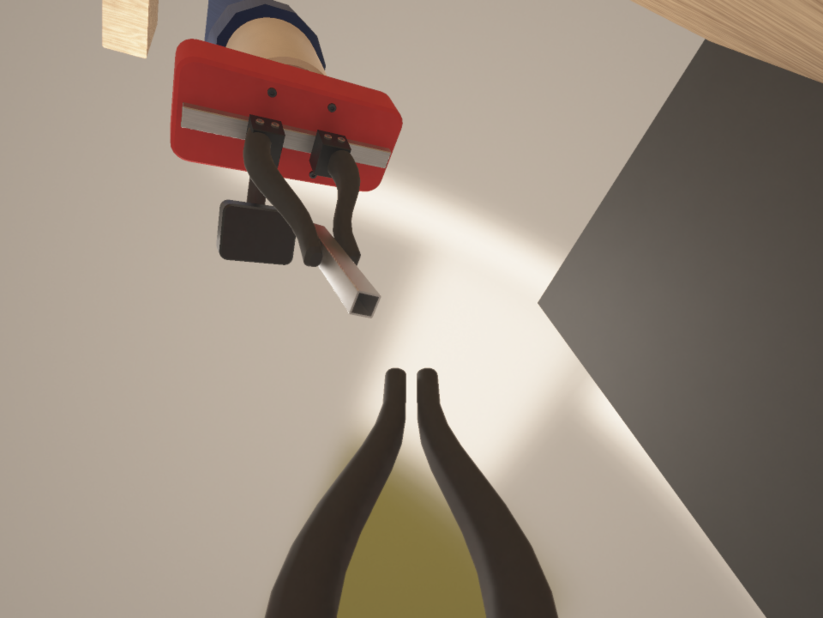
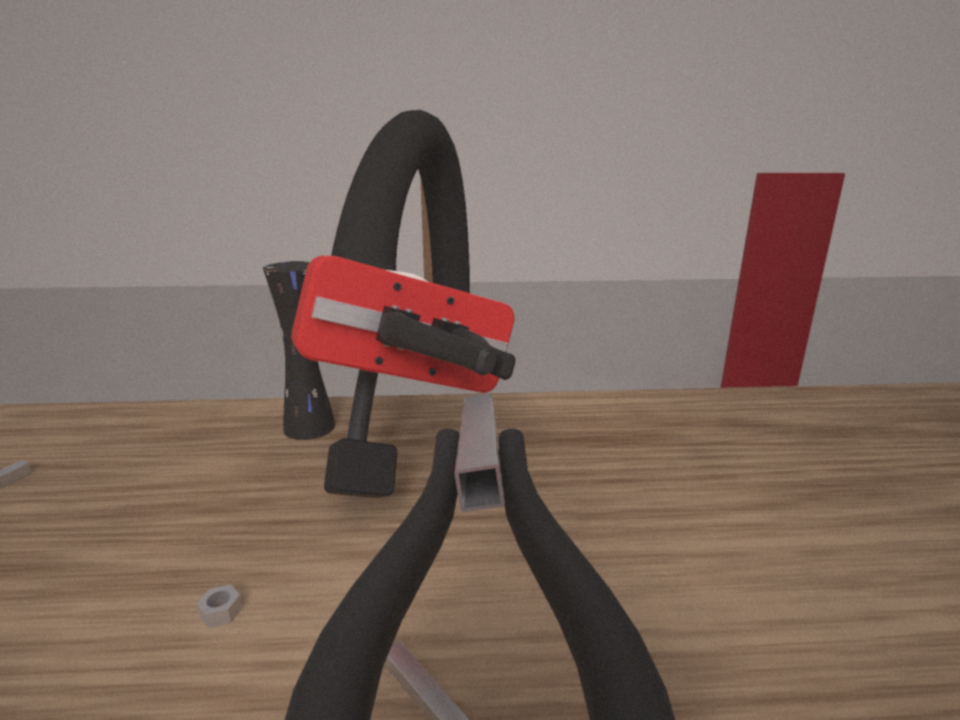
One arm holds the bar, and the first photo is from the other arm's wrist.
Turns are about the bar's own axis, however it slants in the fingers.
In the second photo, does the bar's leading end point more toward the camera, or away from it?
away
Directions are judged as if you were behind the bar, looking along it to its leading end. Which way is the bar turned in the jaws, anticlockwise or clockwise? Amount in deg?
anticlockwise, 9°
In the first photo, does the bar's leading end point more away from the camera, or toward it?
toward
